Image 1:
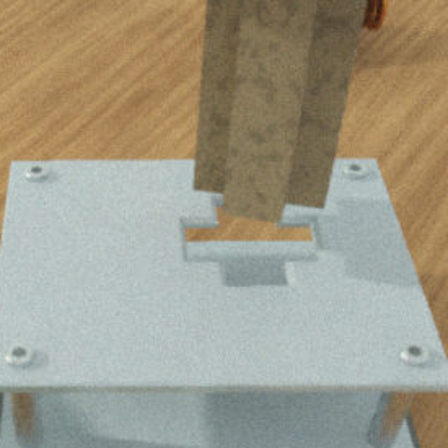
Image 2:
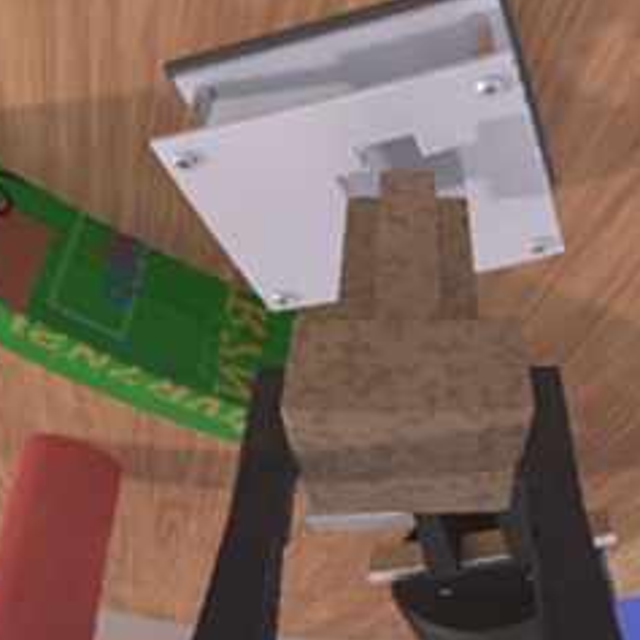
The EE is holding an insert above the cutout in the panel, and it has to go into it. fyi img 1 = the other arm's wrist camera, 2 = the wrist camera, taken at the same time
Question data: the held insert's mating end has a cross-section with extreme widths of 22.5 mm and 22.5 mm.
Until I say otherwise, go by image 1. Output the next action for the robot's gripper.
Swing the insert's rear end 6° towards the camera, pivoting on its tip. Turn it 17° counterclockwise, as seen from its rear end. Move the insert 2 mm towards the camera. Then guide it straight in.
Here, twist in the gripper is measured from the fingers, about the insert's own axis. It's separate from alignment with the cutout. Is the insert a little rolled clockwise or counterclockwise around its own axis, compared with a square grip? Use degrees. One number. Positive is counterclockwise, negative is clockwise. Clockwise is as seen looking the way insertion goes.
0
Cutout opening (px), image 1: (251, 238)
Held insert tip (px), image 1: (262, 185)
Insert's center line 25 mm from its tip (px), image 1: (282, 40)
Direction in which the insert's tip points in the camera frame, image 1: [0.01, 0.72, 0.69]
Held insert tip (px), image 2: (407, 215)
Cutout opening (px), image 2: (405, 184)
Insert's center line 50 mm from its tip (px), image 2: (407, 446)
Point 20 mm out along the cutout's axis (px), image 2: (408, 261)
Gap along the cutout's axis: 10 mm
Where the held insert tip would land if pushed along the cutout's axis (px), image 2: (405, 177)
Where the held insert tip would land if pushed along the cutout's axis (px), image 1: (254, 232)
